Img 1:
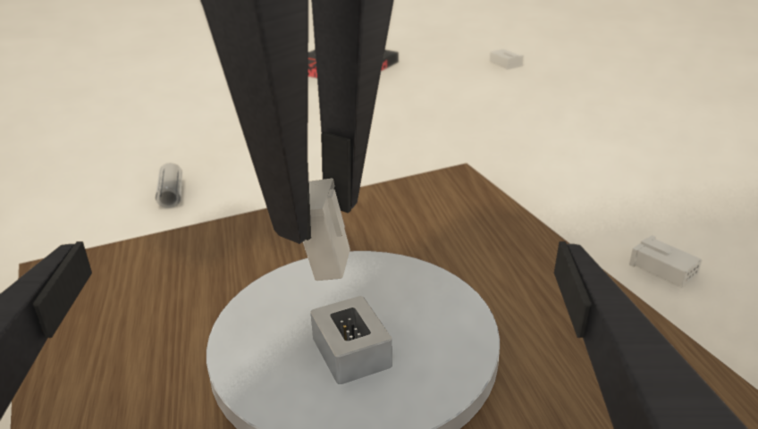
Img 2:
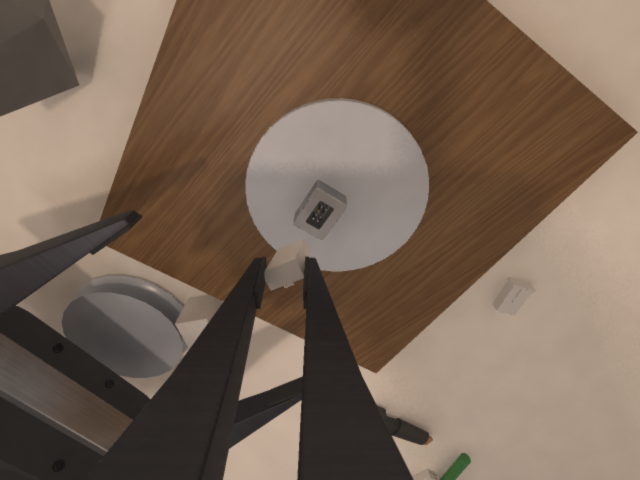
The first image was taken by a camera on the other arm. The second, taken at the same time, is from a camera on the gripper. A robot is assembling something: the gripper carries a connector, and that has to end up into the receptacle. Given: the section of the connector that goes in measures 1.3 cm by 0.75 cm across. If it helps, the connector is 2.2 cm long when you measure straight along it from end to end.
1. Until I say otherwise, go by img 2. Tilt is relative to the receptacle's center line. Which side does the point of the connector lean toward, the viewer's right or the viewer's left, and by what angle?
The viewer's right, 7°

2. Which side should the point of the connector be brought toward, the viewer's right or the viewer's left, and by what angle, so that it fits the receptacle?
The viewer's left, 7°

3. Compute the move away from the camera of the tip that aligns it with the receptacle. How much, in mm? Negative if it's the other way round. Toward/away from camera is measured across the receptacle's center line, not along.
-4.0

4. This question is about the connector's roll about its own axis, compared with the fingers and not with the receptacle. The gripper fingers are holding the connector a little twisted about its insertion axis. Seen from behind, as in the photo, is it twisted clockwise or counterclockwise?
Counterclockwise

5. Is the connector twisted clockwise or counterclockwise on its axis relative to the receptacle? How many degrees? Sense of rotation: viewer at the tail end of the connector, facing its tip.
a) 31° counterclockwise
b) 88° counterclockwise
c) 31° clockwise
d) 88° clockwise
c

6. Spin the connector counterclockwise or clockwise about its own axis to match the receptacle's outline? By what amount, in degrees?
Counterclockwise, 31°

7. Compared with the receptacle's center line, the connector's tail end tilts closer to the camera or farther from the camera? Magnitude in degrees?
Closer, 7°

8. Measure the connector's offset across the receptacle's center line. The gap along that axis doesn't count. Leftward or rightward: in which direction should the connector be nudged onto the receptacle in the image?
Rightward

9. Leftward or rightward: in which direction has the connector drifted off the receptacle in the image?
Leftward

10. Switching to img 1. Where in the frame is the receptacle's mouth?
(350, 323)

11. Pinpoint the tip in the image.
(333, 265)

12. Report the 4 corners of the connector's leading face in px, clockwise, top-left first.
(323, 251), (350, 249), (342, 279), (314, 281)

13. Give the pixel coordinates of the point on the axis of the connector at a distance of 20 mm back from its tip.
(314, 200)

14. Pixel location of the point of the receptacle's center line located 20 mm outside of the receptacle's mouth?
(347, 268)

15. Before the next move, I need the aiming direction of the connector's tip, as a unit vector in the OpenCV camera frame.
[0.19, 0.84, 0.51]

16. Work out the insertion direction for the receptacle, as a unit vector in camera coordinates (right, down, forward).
[0.02, 0.86, 0.51]

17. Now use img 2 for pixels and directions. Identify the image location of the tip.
(294, 251)

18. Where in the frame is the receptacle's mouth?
(319, 215)

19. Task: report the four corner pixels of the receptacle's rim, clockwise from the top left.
(320, 200), (334, 208), (319, 230), (305, 221)

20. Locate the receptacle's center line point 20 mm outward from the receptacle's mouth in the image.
(318, 236)

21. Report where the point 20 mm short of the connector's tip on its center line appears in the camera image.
(283, 273)

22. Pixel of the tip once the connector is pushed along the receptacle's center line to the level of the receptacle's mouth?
(300, 220)

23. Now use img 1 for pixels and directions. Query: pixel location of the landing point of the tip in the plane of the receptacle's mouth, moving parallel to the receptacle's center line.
(338, 345)

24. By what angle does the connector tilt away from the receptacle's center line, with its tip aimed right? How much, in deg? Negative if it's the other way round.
10

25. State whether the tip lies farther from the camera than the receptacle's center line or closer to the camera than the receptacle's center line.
Closer

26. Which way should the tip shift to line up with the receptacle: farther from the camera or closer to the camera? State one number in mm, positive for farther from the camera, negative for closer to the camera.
9.2
